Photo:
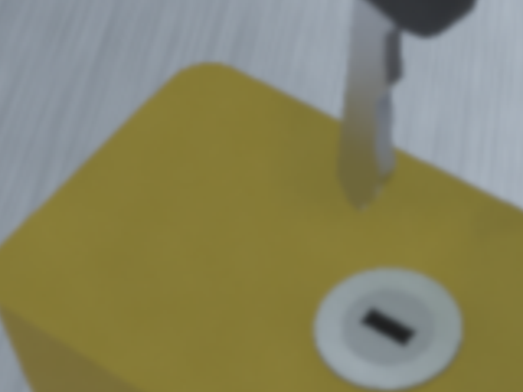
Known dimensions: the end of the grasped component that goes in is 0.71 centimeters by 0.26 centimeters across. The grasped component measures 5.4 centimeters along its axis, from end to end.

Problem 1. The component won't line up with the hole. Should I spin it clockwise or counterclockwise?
Spin it 12° counterclockwise.
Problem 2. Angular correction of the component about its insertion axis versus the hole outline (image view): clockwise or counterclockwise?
counterclockwise
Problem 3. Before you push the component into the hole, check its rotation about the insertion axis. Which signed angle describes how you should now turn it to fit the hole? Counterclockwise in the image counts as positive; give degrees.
+12°
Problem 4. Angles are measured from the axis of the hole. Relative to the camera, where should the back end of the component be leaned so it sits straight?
Away from the camera
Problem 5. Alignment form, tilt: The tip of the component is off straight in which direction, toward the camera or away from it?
The tip is off straight by 4° away from the camera.
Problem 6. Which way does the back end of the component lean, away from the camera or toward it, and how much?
Toward the camera, 4 degrees.
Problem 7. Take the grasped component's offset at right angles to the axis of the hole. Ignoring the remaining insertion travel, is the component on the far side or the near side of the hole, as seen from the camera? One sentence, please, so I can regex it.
It is on the far side.
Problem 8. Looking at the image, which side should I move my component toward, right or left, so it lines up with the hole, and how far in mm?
Right, 3.1 mm
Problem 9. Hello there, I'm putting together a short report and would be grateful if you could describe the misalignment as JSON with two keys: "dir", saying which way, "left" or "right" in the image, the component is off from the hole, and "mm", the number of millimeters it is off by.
{"dir": "left", "mm": 3.1}
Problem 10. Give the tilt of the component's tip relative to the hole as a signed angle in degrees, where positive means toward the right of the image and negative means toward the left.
-6°
